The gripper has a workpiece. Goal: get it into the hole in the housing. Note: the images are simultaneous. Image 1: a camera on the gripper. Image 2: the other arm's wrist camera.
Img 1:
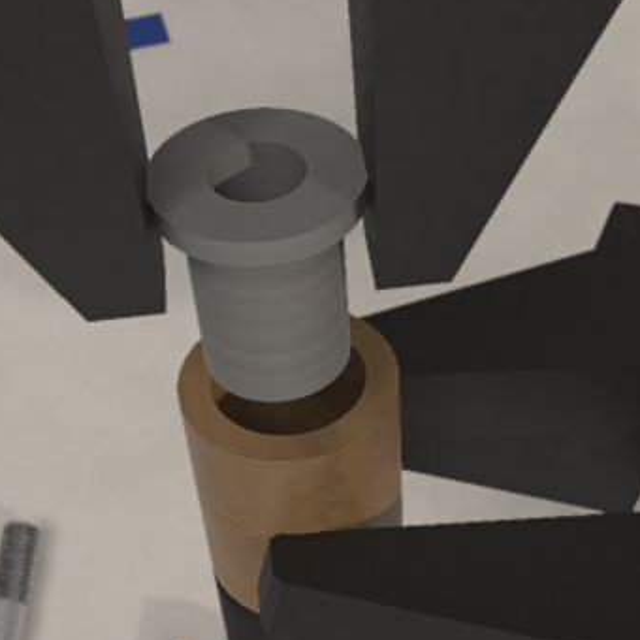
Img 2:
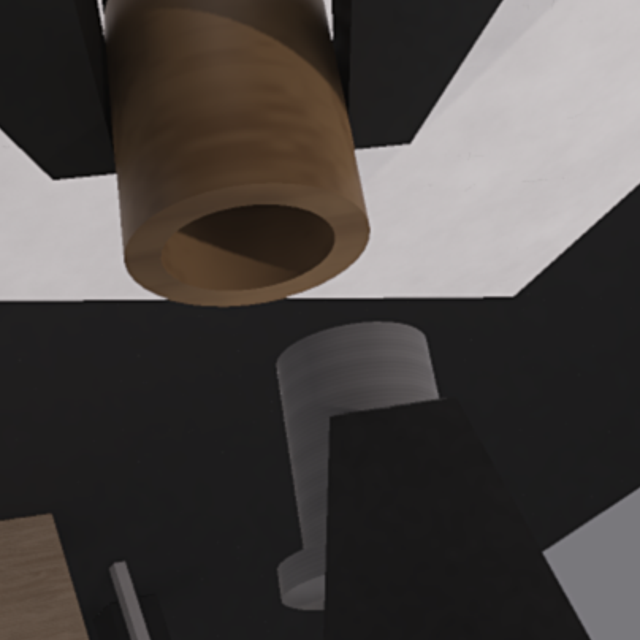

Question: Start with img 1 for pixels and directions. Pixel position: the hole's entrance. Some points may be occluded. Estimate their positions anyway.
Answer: (288, 377)
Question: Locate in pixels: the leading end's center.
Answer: (277, 348)
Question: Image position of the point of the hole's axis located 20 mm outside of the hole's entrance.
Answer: (267, 191)
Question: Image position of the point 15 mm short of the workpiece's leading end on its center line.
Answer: (259, 193)
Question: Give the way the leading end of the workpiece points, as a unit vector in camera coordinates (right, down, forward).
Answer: [0.01, 0.68, 0.73]
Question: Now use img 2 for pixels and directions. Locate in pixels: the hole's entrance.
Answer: (249, 250)
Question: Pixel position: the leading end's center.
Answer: (351, 355)
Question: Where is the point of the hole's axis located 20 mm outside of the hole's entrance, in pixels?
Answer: (285, 500)
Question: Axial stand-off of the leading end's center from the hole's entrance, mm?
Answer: 9.7 mm
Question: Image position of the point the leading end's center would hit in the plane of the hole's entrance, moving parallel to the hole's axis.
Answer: (331, 242)
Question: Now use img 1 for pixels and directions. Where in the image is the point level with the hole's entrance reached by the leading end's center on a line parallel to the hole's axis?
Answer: (287, 433)
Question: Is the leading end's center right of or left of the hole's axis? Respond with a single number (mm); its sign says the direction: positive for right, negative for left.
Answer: -0.6
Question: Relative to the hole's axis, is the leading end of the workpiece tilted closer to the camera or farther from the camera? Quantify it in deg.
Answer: 0.0°
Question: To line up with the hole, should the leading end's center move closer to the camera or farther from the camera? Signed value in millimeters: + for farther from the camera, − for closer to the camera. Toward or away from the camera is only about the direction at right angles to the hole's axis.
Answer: +6.4
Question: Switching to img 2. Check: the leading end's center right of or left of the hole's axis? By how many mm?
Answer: Right, 6.4 mm
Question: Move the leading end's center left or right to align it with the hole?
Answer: Left
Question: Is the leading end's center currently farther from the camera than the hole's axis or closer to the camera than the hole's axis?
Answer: Farther
